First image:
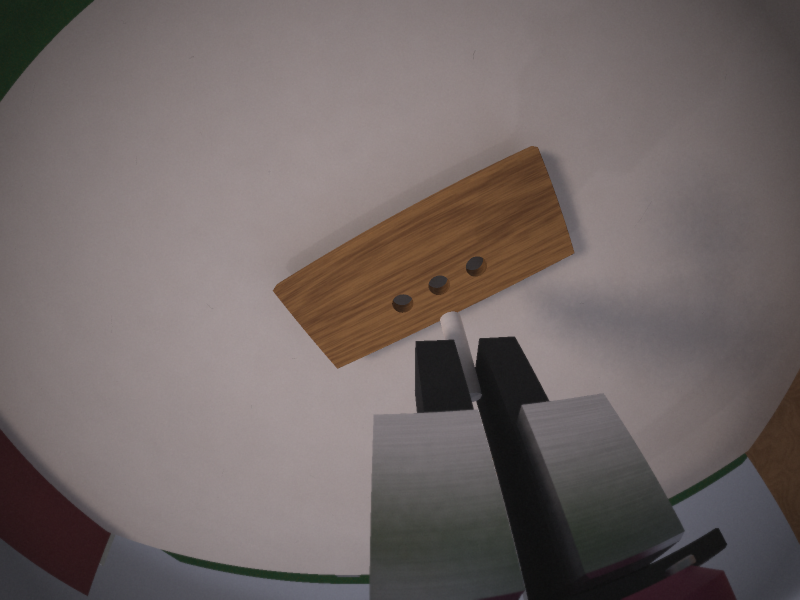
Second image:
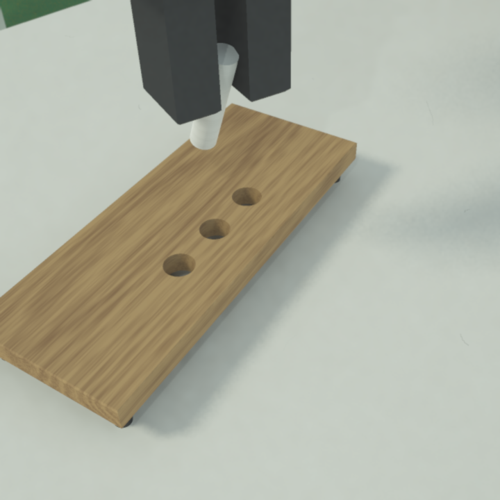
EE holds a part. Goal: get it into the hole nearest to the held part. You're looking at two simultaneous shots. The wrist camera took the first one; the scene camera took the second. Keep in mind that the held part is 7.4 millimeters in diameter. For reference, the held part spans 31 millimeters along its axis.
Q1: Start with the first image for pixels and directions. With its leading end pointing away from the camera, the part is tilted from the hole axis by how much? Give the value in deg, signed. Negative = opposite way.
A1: -19.9

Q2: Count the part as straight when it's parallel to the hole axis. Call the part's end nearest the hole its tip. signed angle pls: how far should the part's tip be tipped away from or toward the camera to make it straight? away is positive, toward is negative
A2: +19.9°

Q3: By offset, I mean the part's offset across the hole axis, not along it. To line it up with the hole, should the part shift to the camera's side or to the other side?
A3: the other side

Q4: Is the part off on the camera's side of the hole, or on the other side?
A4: the camera's side
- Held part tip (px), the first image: (450, 318)
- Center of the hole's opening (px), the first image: (439, 285)
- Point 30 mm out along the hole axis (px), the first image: (450, 323)
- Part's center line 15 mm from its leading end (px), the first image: (459, 354)
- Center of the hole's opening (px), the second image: (214, 228)
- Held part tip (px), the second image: (203, 139)
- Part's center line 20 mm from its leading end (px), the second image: (215, 87)
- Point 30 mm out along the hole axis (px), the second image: (208, 146)
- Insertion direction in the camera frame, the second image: [0.02, 0.73, 0.68]
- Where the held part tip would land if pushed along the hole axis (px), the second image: (210, 224)
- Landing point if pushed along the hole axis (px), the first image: (438, 279)

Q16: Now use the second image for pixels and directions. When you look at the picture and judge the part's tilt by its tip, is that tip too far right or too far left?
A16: The tip is too far left.

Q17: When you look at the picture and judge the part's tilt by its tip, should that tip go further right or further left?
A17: The tip should go further right.
